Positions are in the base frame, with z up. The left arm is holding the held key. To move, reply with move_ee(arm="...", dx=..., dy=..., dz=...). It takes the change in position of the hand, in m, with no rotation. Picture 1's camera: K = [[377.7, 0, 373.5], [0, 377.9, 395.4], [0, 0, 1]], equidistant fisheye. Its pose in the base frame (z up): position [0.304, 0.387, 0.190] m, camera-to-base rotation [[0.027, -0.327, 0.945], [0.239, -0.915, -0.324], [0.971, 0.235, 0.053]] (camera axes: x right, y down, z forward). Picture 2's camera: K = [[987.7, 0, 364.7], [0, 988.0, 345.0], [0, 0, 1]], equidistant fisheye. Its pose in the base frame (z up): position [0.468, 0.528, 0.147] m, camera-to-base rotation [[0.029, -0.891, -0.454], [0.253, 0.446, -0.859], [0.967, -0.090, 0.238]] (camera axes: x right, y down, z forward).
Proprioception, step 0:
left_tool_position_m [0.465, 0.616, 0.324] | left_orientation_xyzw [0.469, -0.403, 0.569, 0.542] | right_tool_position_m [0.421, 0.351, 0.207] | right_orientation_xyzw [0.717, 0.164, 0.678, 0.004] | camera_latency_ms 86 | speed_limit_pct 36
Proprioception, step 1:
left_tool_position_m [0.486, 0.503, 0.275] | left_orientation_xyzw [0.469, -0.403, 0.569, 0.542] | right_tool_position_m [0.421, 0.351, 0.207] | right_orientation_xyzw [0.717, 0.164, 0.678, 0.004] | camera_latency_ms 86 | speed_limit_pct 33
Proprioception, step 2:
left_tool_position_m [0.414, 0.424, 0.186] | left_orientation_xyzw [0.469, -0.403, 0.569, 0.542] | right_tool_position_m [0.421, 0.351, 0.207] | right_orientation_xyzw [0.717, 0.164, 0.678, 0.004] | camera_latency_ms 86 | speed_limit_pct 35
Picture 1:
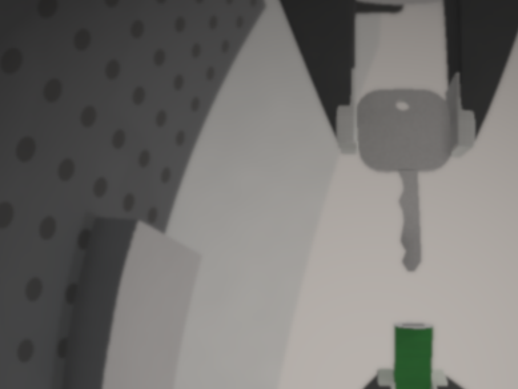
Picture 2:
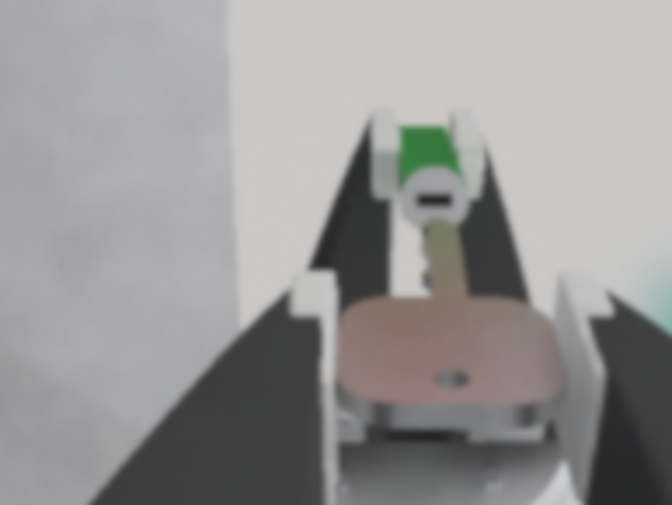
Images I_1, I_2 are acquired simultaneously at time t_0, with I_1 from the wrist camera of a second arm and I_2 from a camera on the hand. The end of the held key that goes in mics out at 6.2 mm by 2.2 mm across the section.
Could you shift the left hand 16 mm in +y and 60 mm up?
move_ee(arm="left", dx=0.000, dy=0.016, dz=0.060)
